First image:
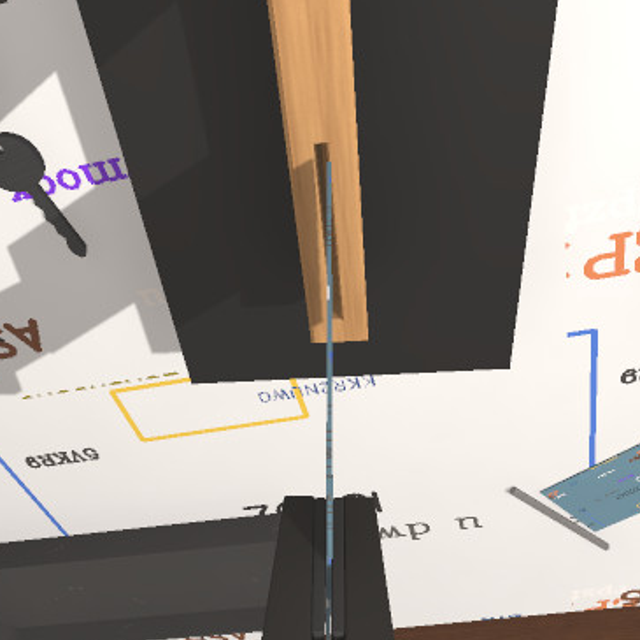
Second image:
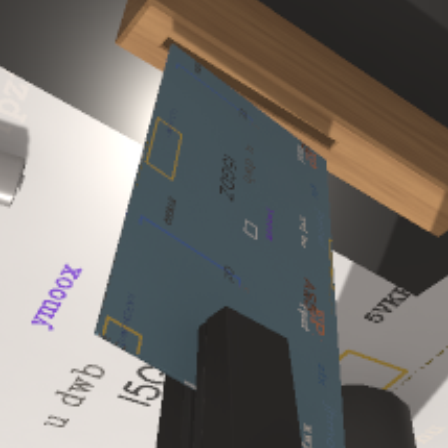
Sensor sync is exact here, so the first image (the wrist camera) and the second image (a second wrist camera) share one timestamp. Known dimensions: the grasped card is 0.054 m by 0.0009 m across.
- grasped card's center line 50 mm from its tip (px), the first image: [328, 408]
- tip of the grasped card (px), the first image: [328, 251]
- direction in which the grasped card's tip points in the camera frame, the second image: [0.08, -0.59, 0.81]
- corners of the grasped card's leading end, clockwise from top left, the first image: [327, 166], [331, 166], [330, 321], [326, 321]
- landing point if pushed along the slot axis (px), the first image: [328, 242]
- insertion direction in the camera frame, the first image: [0.01, -0.65, 0.76]
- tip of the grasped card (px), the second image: [252, 105]
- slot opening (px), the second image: [252, 96]
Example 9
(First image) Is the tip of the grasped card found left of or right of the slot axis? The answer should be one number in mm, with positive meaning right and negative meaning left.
0.0
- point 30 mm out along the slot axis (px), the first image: [328, 319]
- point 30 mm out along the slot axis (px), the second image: [252, 172]
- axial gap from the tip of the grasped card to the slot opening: 4.1 mm
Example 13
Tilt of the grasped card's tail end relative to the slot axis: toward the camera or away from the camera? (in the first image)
away
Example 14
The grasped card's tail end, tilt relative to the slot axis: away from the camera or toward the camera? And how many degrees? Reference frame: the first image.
away, 2.7 degrees
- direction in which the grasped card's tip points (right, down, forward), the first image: [0.01, -0.68, 0.73]
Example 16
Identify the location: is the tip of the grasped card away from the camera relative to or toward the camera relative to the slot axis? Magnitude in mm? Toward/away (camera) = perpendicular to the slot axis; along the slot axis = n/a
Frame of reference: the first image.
away, 0.2 mm
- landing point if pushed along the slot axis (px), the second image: [252, 95]
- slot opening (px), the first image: [328, 241]
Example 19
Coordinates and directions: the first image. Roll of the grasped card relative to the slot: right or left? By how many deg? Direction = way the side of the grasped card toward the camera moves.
right, 4.7 degrees
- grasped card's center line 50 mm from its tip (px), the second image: [241, 246]
